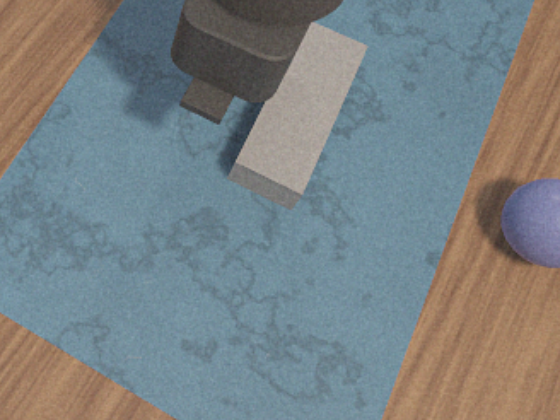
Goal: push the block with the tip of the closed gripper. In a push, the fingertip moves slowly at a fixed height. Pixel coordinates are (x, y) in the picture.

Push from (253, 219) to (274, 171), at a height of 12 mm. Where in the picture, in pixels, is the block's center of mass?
(299, 110)

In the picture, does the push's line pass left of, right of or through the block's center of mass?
Through it

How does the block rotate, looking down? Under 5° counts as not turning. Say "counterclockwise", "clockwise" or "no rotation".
no rotation
